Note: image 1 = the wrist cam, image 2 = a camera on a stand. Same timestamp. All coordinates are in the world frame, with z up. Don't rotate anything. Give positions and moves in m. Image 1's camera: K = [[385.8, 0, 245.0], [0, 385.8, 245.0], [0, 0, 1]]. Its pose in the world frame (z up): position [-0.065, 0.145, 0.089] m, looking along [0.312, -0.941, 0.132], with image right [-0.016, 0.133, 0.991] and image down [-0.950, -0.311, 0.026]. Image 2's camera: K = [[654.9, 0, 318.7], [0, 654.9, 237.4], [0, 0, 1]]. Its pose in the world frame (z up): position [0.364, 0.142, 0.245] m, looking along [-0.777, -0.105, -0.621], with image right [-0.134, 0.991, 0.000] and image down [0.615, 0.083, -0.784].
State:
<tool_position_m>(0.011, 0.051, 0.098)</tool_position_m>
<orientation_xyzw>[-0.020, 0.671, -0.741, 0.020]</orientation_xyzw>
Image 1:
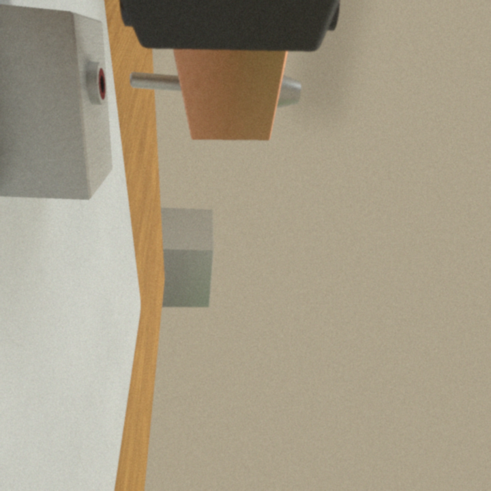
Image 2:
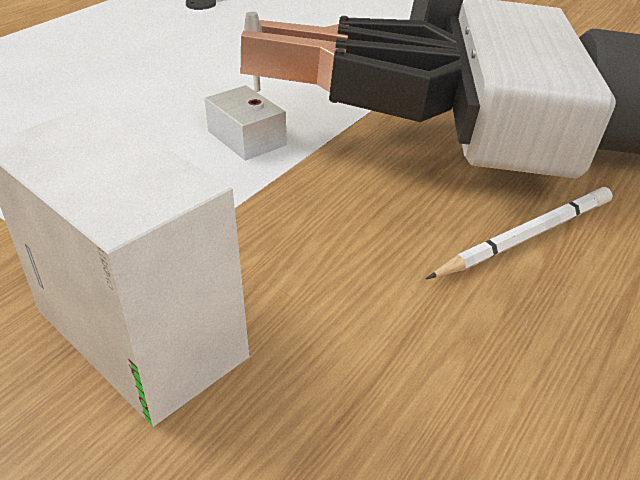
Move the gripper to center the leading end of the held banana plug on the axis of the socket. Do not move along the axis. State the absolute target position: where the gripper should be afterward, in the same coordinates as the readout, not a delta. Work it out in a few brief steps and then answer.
Now at (0.011, 0.051, 0.098)
Move by (0.000, -0.002, 0.000)
x: 0.011 + 0.000 = 0.011
y: 0.051 - 0.002 = 0.049
z: 0.098 + 0.000 = 0.098
Answer: (0.011, 0.049, 0.098)
